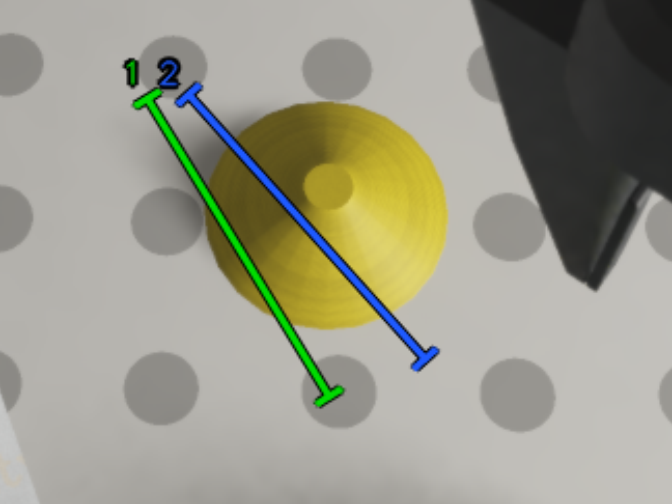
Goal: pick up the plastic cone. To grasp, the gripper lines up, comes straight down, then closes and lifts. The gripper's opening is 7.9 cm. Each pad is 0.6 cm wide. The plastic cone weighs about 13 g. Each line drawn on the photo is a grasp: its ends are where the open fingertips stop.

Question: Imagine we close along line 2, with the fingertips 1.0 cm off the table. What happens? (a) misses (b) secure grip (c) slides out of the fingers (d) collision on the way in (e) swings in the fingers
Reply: c
